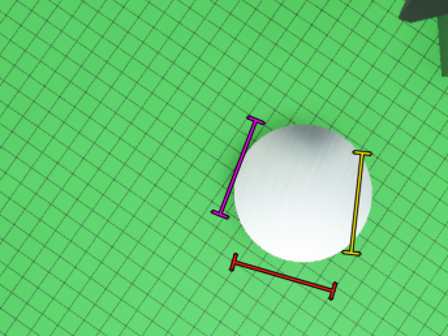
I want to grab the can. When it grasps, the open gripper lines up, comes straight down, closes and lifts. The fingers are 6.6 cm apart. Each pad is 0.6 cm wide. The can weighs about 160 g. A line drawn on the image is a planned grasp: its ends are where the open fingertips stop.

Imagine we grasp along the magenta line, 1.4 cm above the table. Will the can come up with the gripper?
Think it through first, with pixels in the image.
Open fingertips: [219, 214] and [255, 120]
Way in: clear.
The fingers overlap it by 2.1 cm from their tips.
They only catch its edge, so the first finger pushes it aside.
Answer: No.
